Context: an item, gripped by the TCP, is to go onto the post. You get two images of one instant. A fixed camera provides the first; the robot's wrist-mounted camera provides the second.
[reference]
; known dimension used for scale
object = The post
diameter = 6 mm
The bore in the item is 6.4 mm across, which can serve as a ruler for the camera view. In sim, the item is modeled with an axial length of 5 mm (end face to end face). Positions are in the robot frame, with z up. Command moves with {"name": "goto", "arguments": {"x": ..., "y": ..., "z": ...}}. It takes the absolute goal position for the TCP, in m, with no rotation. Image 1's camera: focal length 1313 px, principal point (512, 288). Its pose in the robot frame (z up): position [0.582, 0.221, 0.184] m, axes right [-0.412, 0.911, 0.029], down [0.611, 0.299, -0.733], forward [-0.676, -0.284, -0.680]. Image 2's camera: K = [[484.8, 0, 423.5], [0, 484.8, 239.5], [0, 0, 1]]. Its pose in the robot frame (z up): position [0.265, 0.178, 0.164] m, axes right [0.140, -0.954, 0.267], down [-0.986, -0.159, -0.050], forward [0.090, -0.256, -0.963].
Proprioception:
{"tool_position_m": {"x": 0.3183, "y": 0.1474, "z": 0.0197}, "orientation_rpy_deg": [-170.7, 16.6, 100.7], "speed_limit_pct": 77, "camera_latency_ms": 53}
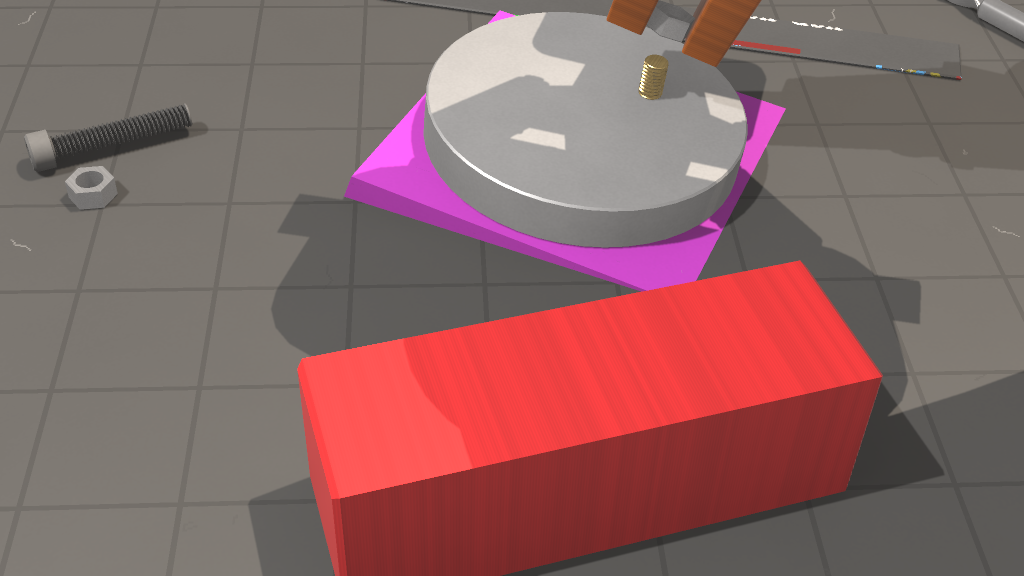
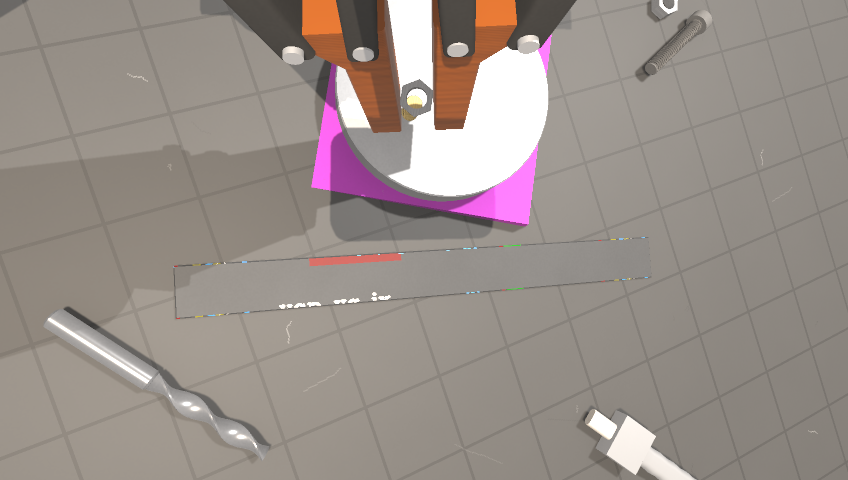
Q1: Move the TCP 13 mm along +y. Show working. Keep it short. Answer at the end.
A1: Now at {"x": 0.3183, "y": 0.1474, "z": 0.0197}
Move by {"x": 0.0000, "y": 0.0130, "z": 0.0000}
x: 0.3183 + 0.0000 = 0.3183
y: 0.1474 + 0.0130 = 0.1604
z: 0.0197 + 0.0000 = 0.0197
=> {"name": "goto", "arguments": {"x": 0.3183, "y": 0.1604, "z": 0.0197}}

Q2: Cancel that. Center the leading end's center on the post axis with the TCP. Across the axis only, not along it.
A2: {"name": "goto", "arguments": {"x": 0.3197, "y": 0.1472, "z": 0.0197}}

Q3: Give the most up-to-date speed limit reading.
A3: 77%
